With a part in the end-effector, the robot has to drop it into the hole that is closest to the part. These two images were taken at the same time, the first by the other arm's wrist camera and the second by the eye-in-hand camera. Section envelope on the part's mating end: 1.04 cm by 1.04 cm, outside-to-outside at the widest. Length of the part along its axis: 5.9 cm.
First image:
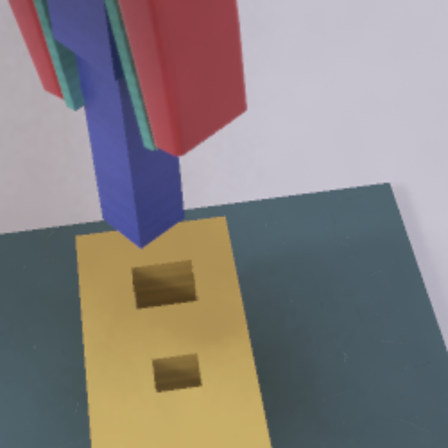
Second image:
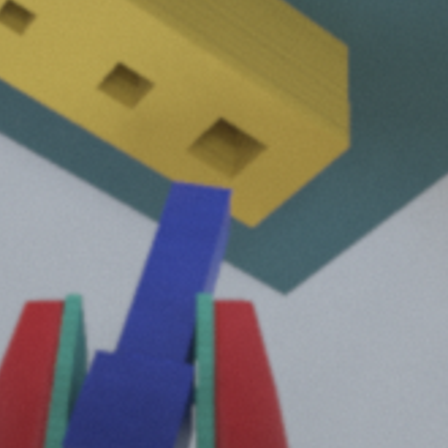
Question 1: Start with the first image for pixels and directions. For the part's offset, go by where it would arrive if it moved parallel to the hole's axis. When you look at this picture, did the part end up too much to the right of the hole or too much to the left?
left

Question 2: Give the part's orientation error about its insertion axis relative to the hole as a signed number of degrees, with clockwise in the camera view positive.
-36°

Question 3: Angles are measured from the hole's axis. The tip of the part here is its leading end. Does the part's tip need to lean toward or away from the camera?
It needs to lean toward the camera.

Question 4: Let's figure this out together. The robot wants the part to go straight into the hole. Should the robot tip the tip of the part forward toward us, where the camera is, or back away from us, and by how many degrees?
Forward toward us, 7 degrees.

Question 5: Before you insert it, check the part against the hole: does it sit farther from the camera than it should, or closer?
Closer

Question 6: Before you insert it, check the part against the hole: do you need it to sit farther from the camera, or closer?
Farther
